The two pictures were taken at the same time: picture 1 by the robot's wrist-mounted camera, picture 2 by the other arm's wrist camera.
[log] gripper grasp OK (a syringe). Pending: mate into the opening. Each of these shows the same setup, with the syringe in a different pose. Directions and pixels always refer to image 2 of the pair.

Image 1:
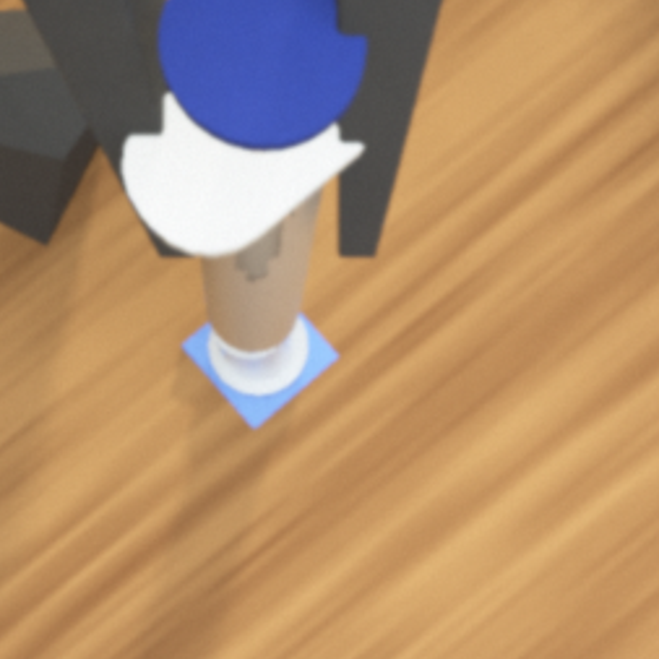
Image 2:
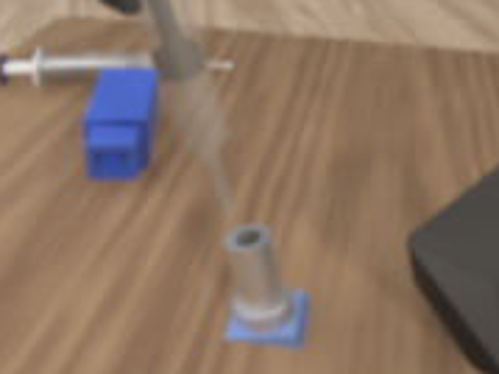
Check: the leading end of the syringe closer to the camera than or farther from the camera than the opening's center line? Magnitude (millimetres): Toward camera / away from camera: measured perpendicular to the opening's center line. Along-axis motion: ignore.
Farther, 4 mm

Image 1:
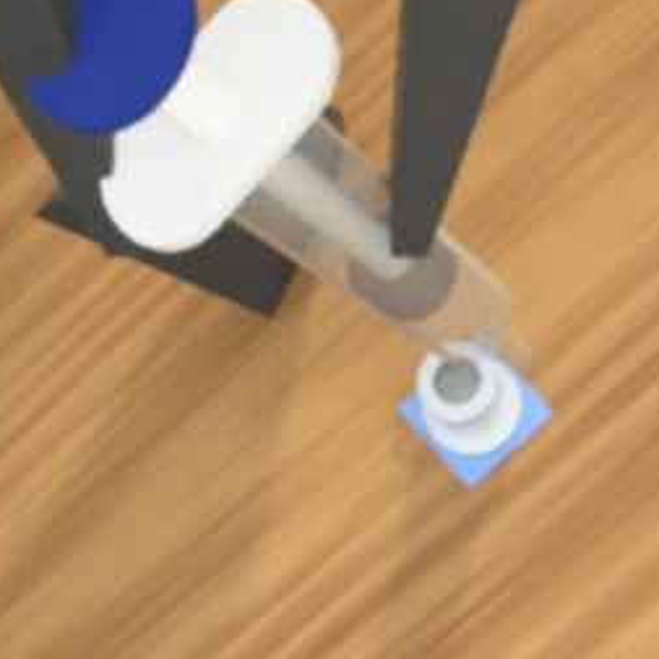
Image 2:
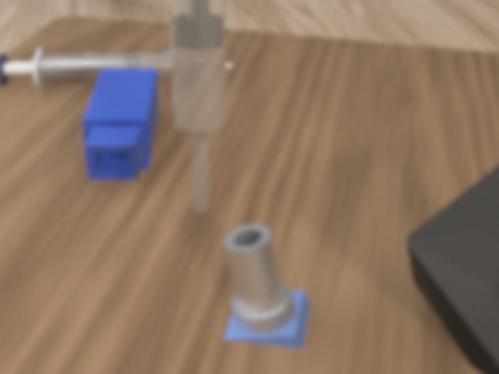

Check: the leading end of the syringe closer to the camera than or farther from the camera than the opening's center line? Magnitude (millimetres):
Closer, 5 mm

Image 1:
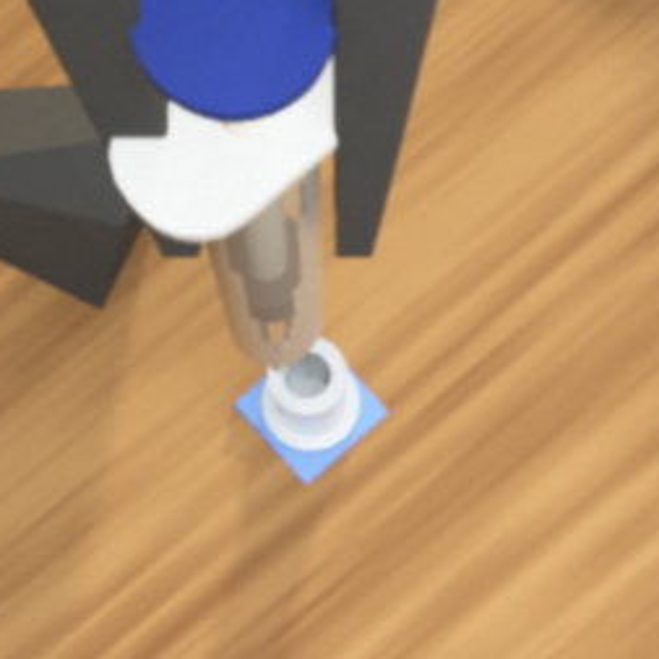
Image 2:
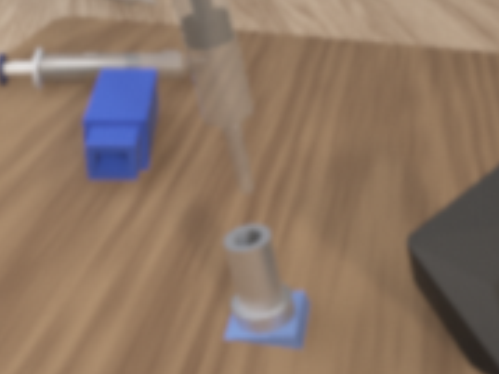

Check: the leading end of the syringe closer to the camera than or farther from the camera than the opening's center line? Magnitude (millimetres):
Farther, 2 mm

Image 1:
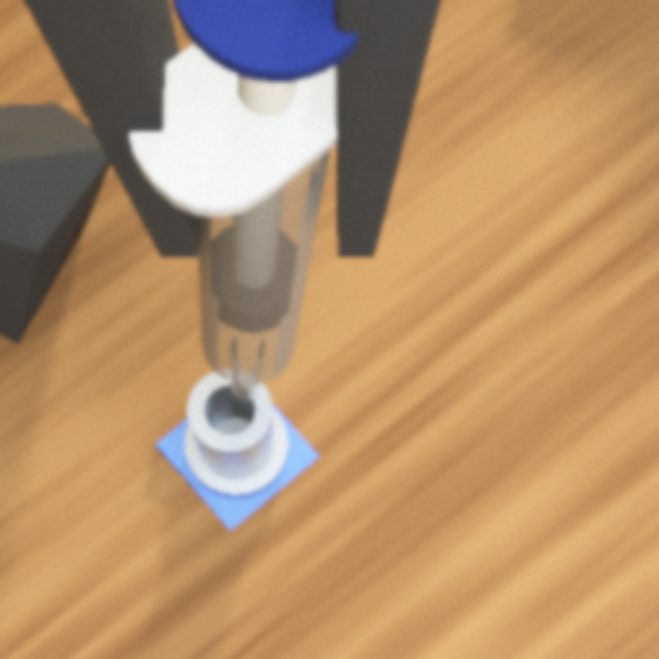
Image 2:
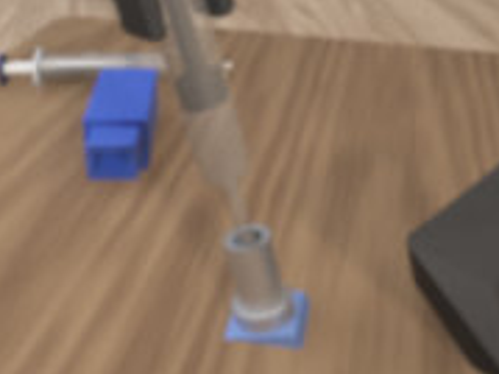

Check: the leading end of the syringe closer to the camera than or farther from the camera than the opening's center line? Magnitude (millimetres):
Closer, 4 mm

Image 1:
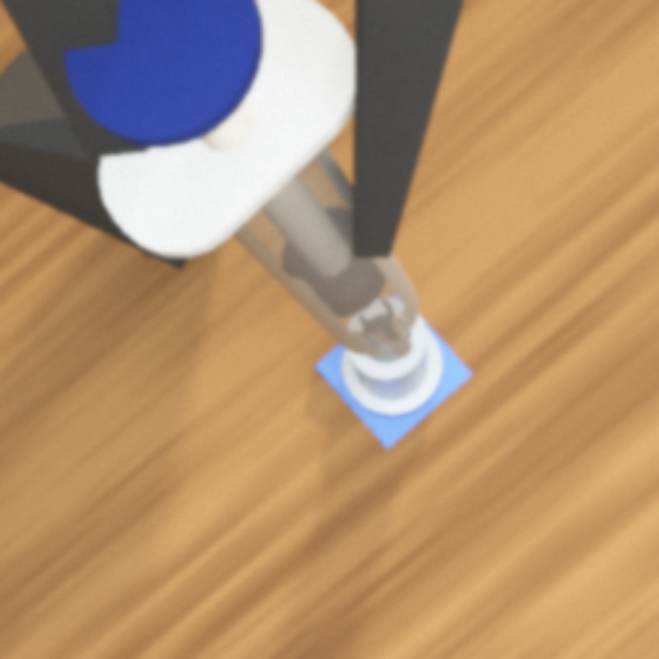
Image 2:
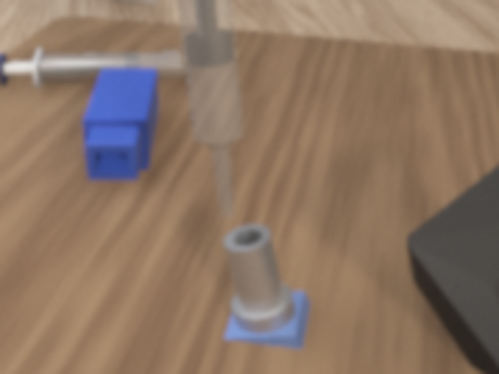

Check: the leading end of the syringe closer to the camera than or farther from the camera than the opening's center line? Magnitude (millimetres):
Farther, 1 mm

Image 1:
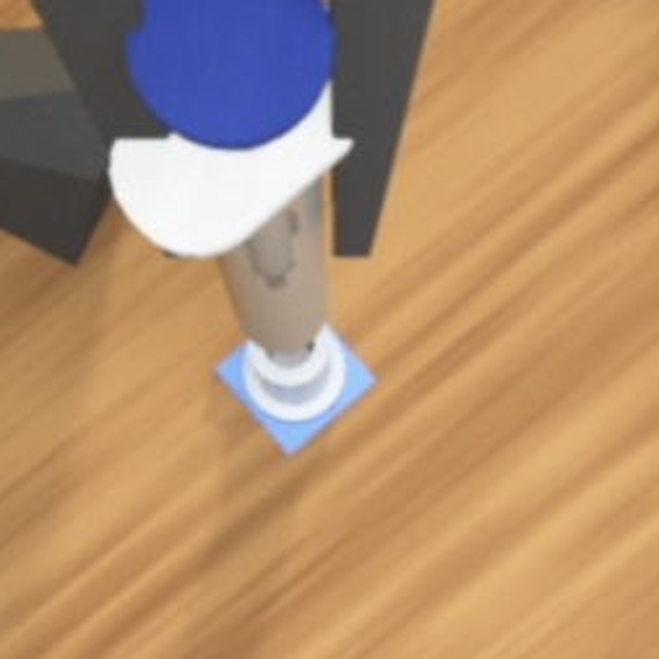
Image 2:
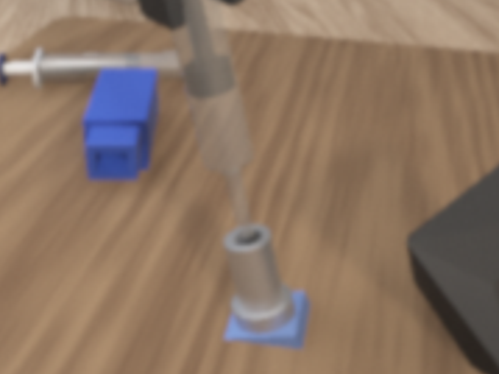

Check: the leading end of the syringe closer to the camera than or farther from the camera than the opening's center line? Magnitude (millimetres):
0 mm
